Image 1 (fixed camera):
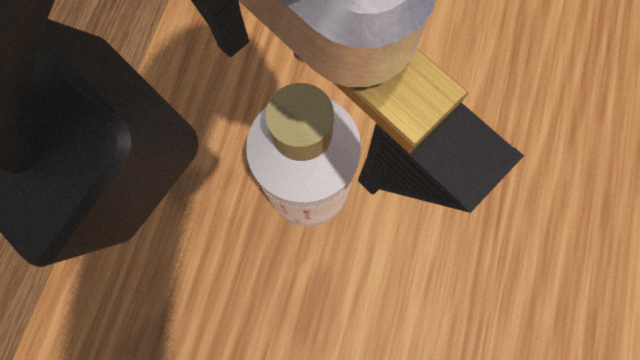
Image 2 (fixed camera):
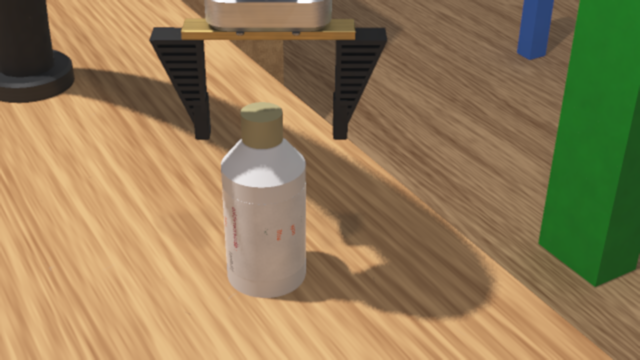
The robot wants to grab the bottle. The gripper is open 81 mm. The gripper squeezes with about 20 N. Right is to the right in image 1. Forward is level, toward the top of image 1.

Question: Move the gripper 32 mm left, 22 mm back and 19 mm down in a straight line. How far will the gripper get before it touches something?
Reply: All the way
